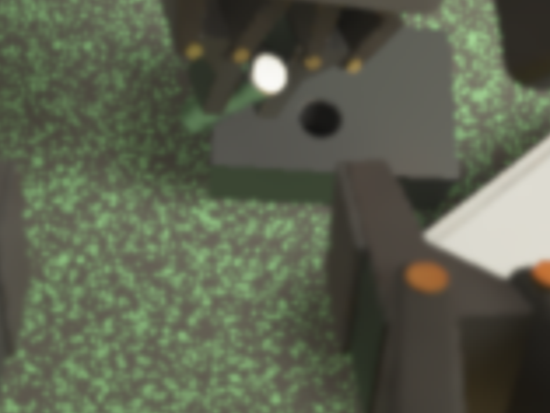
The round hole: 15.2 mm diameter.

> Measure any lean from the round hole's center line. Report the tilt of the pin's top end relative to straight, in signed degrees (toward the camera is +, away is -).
+7°
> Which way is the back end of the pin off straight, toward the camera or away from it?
Toward the camera, by 7°.
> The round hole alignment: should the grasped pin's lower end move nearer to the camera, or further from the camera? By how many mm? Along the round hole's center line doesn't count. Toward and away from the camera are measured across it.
Further, 8.7 mm
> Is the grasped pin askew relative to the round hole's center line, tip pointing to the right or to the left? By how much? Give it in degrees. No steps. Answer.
Left, 25°
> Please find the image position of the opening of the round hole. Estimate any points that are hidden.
(319, 118)
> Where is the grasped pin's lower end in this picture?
(195, 115)
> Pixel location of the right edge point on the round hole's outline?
(340, 121)
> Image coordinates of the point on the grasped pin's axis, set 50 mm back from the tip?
(265, 76)
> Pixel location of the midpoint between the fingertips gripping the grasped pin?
(231, 95)
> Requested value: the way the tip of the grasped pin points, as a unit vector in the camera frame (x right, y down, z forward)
[-0.45, 0.27, 0.85]
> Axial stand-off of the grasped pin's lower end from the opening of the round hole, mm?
Hard to tell from this far: probably 0 to 30 mm. A closer look would help.
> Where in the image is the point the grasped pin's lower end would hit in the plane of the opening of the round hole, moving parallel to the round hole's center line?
(195, 120)
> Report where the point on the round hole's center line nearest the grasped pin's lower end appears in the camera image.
(321, 113)
